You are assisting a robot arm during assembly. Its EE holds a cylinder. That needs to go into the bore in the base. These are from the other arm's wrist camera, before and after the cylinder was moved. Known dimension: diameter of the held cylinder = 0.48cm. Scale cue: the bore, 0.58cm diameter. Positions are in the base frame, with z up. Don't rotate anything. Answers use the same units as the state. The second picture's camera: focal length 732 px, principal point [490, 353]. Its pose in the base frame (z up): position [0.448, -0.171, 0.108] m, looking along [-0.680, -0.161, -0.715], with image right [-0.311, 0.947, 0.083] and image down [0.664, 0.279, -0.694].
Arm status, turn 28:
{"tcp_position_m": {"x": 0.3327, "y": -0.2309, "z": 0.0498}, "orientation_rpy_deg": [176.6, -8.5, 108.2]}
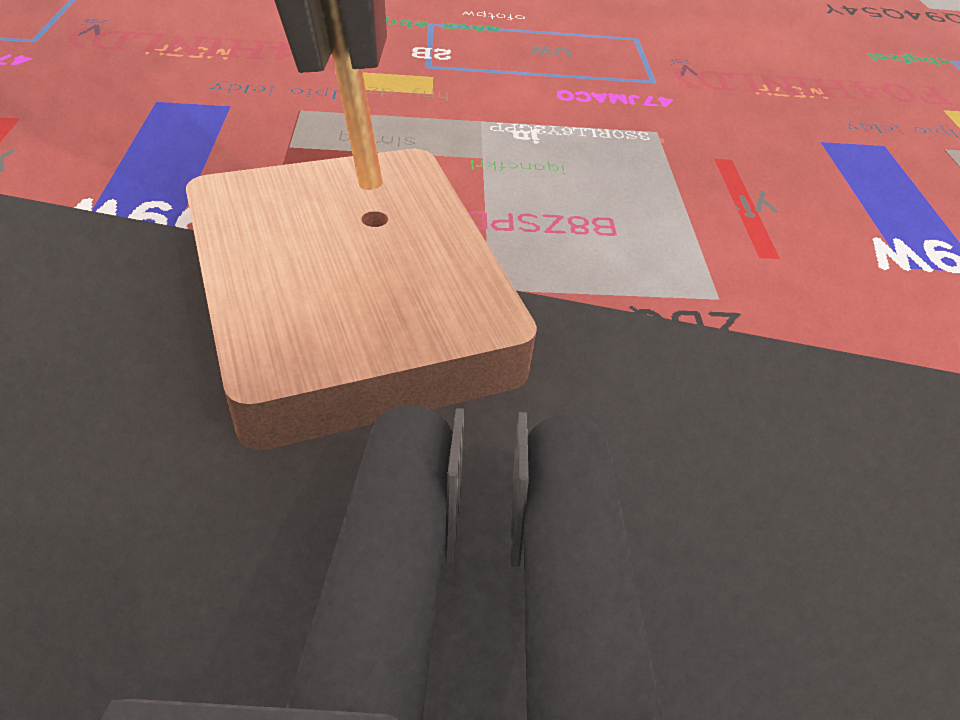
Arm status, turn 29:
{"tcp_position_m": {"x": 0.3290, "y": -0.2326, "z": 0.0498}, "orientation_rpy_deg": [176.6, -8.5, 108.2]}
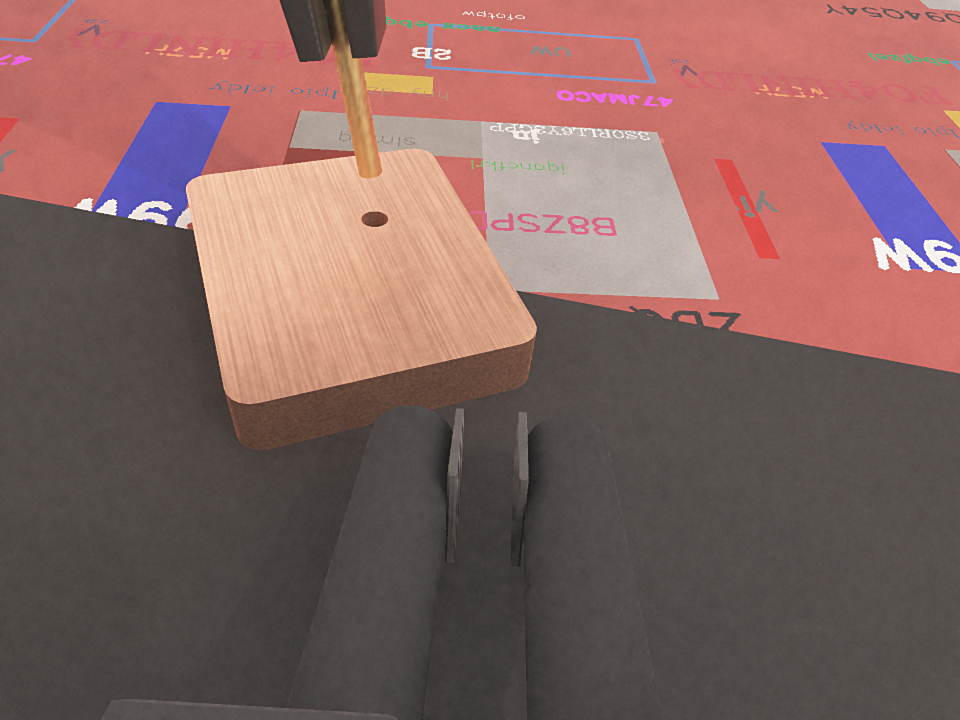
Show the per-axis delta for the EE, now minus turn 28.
{"x": -0.0037, "y": -0.0017, "z": 0.0000}
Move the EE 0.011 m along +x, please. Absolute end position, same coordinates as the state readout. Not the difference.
{"x": 0.3400, "y": -0.2326, "z": 0.0498}
